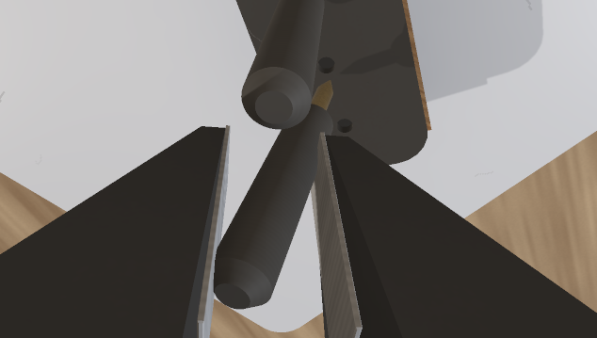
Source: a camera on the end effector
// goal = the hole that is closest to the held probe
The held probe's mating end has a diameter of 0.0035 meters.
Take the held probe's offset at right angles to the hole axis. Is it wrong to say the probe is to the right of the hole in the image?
No

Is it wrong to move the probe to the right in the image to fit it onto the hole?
Yes

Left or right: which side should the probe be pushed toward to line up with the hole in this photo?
left

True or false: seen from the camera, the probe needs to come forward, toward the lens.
True

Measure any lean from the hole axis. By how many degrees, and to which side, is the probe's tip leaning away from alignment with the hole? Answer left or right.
9 degrees, right

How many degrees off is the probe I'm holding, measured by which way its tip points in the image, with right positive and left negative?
9°

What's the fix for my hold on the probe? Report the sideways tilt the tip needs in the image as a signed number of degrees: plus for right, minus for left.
-9°
